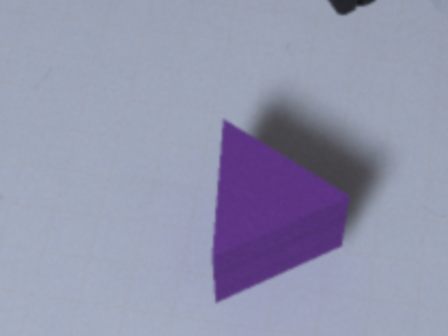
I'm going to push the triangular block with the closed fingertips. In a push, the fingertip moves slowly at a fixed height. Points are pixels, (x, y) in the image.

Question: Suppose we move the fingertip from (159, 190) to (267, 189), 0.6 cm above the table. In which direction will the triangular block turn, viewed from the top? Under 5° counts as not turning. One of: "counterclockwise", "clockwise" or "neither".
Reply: clockwise

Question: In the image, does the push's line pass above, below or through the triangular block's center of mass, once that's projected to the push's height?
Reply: Above it

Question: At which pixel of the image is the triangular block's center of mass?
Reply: (261, 215)
